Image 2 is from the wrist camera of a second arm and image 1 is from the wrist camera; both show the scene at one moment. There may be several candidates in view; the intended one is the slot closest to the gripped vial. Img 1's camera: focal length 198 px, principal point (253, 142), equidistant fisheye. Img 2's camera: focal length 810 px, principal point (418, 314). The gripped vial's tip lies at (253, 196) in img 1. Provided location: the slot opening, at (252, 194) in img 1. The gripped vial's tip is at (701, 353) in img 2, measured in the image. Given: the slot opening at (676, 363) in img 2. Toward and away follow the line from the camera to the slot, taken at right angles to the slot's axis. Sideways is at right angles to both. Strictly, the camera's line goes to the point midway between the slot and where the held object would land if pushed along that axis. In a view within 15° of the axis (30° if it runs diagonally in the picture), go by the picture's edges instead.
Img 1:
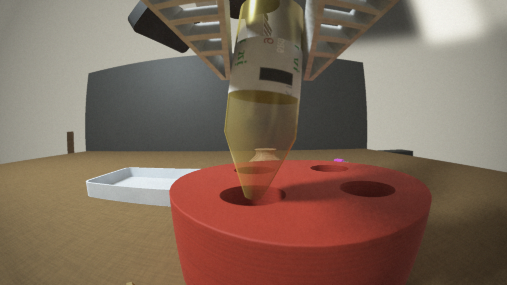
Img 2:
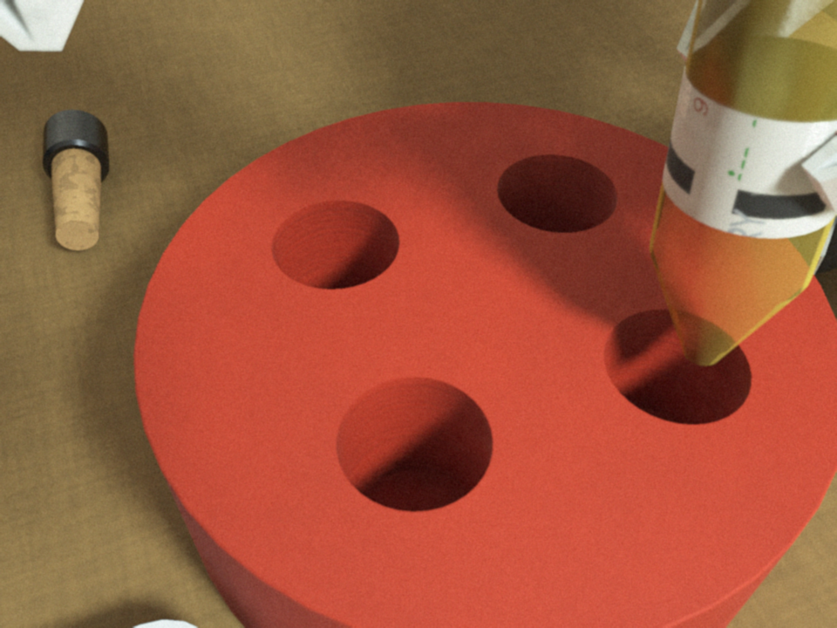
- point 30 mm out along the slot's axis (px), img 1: (251, 114)
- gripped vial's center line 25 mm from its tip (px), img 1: (261, 126)
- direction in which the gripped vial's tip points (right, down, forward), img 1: [-0.10, 0.99, 0.05]
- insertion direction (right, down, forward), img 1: [0.01, 1.00, 0.05]
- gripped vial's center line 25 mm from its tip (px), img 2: (733, 240)
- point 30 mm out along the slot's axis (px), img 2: (727, 238)
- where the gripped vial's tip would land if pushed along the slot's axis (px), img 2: (700, 354)
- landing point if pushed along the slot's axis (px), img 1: (253, 198)
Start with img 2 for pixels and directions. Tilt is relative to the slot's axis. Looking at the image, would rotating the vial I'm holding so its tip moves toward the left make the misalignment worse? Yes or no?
No
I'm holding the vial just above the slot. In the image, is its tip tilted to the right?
Yes
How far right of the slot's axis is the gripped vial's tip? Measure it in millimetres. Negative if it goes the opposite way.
3.0
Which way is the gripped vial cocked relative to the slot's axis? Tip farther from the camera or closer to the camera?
closer
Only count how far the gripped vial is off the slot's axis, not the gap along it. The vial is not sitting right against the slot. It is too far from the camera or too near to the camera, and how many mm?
Too far from the camera, by 3.9 mm.
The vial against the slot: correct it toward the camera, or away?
toward the camera
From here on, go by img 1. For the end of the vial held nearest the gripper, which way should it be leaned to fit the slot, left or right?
left
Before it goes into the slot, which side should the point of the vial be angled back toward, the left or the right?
It should be angled back toward the right.
